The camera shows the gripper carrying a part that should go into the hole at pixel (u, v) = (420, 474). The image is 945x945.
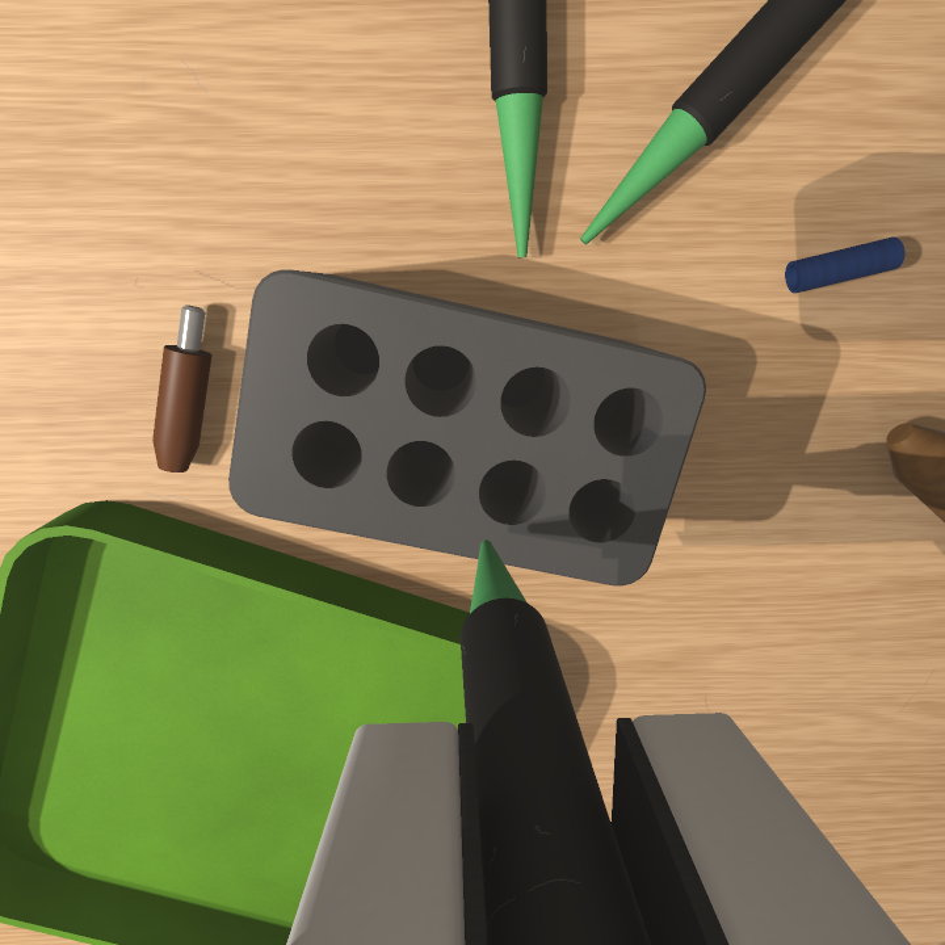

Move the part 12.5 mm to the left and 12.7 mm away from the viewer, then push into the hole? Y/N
No. That move goes the wrong way. Move the part 12.5 mm to the left and 12.7 mm toward the viewer. Then push it straight in.
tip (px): (486, 545)
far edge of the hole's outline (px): (422, 506)
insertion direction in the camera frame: [-0.02, -0.27, 0.96]
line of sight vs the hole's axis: 16°
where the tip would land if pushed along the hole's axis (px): (483, 528)
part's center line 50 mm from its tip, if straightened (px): (512, 698)
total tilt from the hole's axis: 1°
